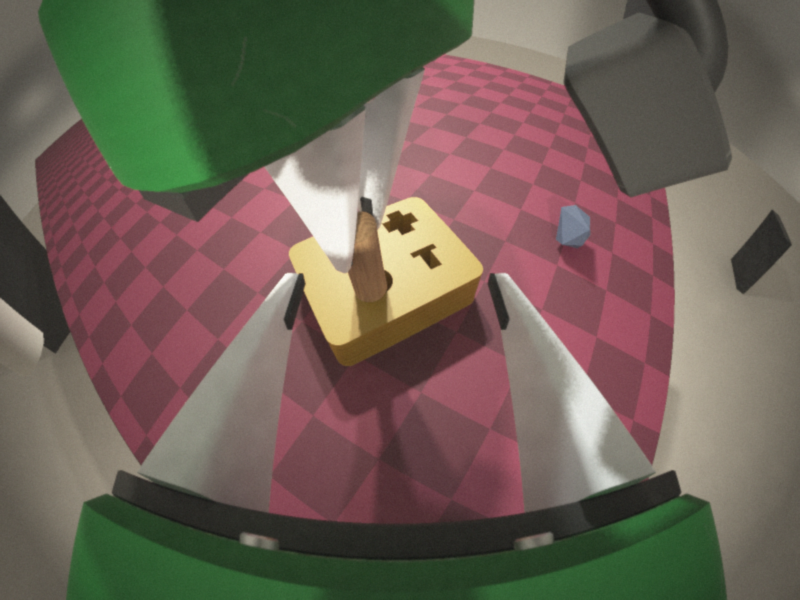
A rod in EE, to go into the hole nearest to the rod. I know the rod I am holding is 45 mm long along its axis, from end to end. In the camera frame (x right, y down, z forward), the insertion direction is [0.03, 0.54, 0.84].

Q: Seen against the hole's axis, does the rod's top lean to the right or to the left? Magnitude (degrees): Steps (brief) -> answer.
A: Bottom at (370, 287)
30 mm back along its center line: (360, 250)
If it were straight, that would be at (363, 247)
The difference has a component of 3.0 px to the left
At about 2.39 px/mm, that's 3.0 / 2.39 = 1.3 mm
Its top leans asin(1.3 / 30) = 2° that way, so its bottom points to the right
=> 2° left
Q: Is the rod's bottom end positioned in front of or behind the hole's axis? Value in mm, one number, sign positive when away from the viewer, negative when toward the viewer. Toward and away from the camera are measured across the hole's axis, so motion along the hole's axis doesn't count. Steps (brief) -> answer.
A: Bottom at (370, 287), hole at (376, 281)
Gap along the axis ≈ 1.7 mm
Pushed straight in, it lands at (370, 289)
Its miss has a component of 6.9 px toward the viewer
Scale that way ≈ 1.63 px/mm
Offset = 6.9 / 1.63 = 4.2 mm
=> -4.2
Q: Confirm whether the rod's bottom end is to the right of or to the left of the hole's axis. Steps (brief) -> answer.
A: Bottom at (370, 287), hole at (376, 281)
Gap along the axis ≈ 1.7 mm
Pushed straight in, it lands at (370, 289)
Its miss has a component of 7.2 px to the left
Scale that way ≈ 1.99 px/mm
Offset = 7.2 / 1.99 = 3.6 mm
=> Left
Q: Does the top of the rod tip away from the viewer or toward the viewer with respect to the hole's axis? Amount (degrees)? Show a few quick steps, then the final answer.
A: If it were straight, the rod would be seen about 35° from end-on
It's seen about 32° from end-on
Its top leans 35 - 32 = 3° toward the viewer, so its bottom points away from the viewer
=> 3° toward
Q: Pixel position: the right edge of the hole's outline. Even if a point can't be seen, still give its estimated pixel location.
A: (392, 278)
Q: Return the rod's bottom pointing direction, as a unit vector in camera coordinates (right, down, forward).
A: [0.06, 0.49, 0.87]
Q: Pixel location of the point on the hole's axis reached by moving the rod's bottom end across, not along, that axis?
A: (376, 279)
